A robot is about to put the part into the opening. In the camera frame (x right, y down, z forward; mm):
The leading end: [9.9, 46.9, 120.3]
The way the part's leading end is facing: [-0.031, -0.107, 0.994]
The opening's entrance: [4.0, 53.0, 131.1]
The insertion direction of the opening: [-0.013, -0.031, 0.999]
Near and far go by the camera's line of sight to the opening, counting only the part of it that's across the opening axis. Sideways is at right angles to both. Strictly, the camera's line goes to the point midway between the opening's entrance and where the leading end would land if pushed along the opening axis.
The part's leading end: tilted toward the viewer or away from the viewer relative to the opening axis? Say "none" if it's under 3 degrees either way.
toward
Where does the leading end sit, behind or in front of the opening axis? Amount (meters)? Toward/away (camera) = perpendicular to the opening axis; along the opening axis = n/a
in front, 0.005 m
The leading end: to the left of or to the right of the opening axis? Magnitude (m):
right, 0.007 m
